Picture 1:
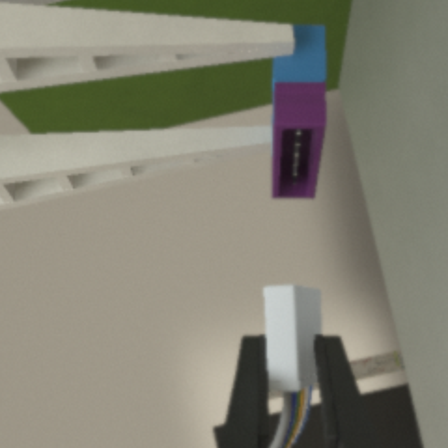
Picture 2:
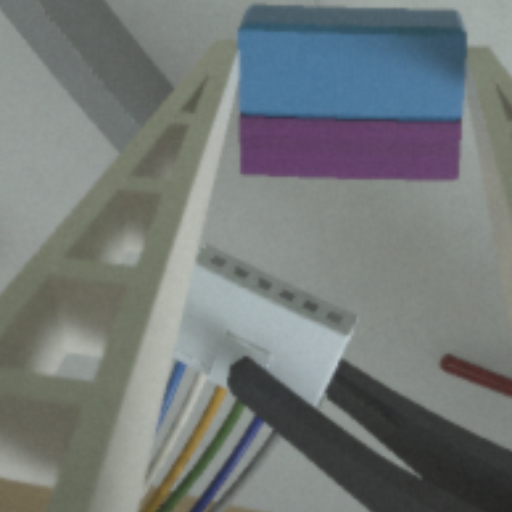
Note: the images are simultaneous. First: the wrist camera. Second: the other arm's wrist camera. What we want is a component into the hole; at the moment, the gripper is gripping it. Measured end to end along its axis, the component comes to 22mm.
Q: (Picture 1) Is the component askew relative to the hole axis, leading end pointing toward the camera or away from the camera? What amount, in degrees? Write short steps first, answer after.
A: If it were straight, the component would be seen about 70° from end-on
It's seen about 87° from end-on
Its back end leans 87 - 70 = 17° away from the camera, so its leading end points toward the camera
So: 17° toward

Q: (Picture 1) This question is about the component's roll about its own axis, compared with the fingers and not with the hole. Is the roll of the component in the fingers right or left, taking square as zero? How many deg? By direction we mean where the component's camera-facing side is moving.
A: 16° left

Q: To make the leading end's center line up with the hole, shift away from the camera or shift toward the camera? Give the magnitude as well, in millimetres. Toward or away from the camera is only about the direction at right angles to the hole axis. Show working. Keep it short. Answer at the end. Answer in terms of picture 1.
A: Picture 1: leading end at [294, 287], hole at [296, 165]
Picture 2: leading end at [275, 289], hole at [349, 164]
Let g be the gap along the axis, d the offset away from picture 1's camera, and s the offset to the right in picture 1
s ≈ -0.6 mm
In picture 1 it looks 26.5 mm out along the axis: 0.87 g + 0.49 d = 26.5
In picture 2 it looks -11.4 mm across the axis (right is positive): -1.0 d + 0.05 s = -11.4
Solving: g = 24.1 mm, d = 11.4 mm
So: 11.4 mm toward

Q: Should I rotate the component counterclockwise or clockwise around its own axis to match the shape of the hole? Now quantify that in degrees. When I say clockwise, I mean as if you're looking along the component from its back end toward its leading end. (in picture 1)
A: 16° clockwise

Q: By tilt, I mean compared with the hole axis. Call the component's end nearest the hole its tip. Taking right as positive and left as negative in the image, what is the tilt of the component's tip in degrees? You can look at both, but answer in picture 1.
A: -2°

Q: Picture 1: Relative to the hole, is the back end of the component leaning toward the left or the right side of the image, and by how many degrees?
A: Toward the right side, 2 degrees

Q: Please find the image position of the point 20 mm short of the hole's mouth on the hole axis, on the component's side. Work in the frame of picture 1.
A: [297, 250]

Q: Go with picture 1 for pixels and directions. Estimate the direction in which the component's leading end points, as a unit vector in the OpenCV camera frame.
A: [-0.05, -1.00, -0.04]

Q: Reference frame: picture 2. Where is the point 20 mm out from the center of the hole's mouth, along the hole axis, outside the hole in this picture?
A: [346, 272]

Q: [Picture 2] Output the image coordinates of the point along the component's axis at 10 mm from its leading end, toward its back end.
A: [258, 331]

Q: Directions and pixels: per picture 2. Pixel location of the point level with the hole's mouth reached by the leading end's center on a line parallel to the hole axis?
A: [274, 162]

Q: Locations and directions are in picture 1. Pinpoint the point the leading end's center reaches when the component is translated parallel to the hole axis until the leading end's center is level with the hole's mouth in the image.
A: [293, 190]
